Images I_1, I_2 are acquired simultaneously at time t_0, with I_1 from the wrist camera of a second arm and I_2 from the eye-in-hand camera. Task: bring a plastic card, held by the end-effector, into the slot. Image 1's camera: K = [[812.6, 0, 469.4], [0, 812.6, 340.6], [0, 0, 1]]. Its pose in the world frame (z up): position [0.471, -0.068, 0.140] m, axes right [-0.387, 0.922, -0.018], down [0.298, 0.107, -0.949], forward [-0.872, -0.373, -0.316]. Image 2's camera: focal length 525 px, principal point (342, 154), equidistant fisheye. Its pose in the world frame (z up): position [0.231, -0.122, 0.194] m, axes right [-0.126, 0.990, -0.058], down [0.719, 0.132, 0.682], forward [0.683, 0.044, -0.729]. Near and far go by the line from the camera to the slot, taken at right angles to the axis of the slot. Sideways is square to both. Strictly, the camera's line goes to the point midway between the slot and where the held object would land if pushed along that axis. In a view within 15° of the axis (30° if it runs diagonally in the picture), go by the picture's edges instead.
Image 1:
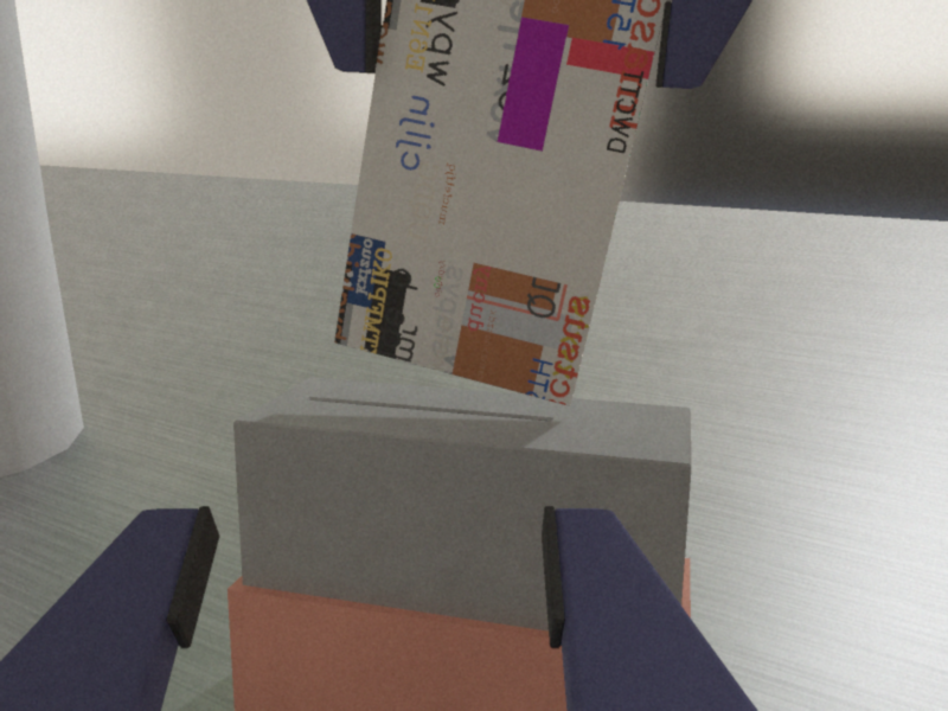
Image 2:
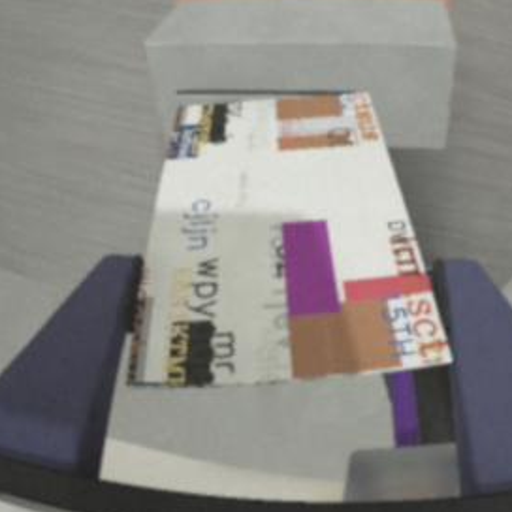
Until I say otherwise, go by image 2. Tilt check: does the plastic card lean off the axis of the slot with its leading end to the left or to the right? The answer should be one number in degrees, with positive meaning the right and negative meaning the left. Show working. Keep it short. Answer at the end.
Leading end at (272, 100)
50 mm back along its center line: (277, 226)
If it were straight, that would be at (233, 226)
The difference has a component of 42.1 px to the right
At about 4.83 px/mm, that's 42.1 / 4.83 = 8.7 mm
Its back end leans asin(8.7 / 50) = 10° that way, so its leading end points to the left
Final answer: -10
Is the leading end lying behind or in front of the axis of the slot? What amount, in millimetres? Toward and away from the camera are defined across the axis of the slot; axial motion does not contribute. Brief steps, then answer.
Image 2: leading end at (272, 100), slot at (262, 93)
Image 1: leading end at (448, 373), slot at (425, 408)
Let g be the gap along the axis, d the offset away from image 2's camera, and s the offset to the right in image 2
s ≈ 3.5 mm
In image 2 it looks 0.7 mm out along the axis: 0.54 g + 0.84 d - 0.02 s = 0.7
In image 1 it looks 7.5 mm out along the axis: 0.95 g - 0.23 d - 0.19 s = 7.5
Solving: g = 7.6 mm, d = -4.0 mm
Final answer: in front, 4.0 mm
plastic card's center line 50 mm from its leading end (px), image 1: (494, 139)
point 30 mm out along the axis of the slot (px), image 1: (424, 270)
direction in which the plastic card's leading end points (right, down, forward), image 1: [-0.19, 0.95, 0.26]
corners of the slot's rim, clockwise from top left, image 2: (178, 91), (352, 92), (352, 97), (179, 96)
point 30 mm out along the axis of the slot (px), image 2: (240, 154)
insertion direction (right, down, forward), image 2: [0.06, -0.60, 0.80]
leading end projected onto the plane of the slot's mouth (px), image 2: (277, 87)
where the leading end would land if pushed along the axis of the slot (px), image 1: (448, 407)
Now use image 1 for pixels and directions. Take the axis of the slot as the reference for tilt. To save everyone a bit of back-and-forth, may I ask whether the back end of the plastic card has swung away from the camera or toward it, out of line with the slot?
Toward
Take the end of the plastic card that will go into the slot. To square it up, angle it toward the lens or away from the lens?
Toward the lens
